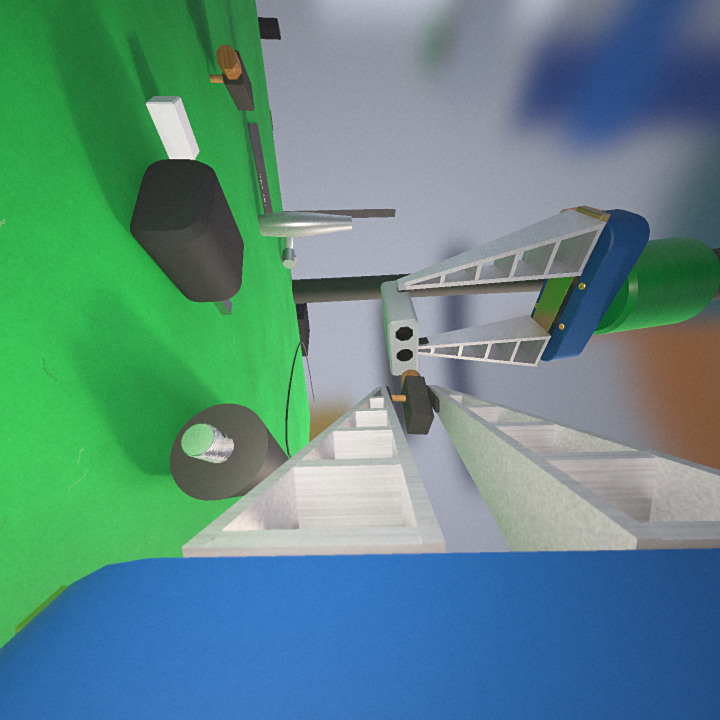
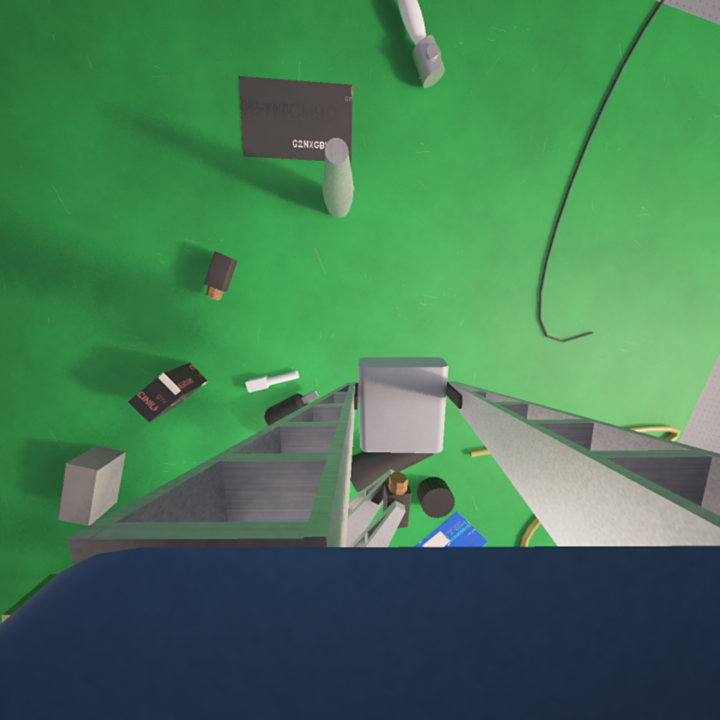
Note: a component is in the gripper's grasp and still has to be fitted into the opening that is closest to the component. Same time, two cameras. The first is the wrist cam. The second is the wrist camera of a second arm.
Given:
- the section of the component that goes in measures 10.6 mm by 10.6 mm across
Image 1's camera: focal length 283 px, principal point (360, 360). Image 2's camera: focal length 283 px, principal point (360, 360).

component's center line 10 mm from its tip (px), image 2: (397, 490)
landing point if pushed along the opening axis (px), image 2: (399, 444)
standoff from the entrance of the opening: 23.5 mm
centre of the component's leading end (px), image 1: (410, 376)
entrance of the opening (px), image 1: (404, 355)
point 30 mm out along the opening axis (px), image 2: (405, 486)
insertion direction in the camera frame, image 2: [-0.02, -0.96, -0.29]
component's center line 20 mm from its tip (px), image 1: (415, 401)
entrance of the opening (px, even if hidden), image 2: (406, 444)
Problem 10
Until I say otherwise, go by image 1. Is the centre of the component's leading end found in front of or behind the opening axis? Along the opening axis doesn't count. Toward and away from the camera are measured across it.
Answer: in front
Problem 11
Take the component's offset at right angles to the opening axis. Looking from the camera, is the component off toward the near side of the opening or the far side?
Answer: Near side
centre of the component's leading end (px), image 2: (398, 477)
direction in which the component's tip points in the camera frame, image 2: [0.02, -0.95, -0.31]
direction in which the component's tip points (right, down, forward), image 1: [0.00, -0.64, 0.77]
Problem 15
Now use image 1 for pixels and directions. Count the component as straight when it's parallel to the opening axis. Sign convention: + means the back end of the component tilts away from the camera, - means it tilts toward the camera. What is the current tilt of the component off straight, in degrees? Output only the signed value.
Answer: -3
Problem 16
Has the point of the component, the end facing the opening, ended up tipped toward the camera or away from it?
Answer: Away from it
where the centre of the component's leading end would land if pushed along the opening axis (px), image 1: (404, 350)
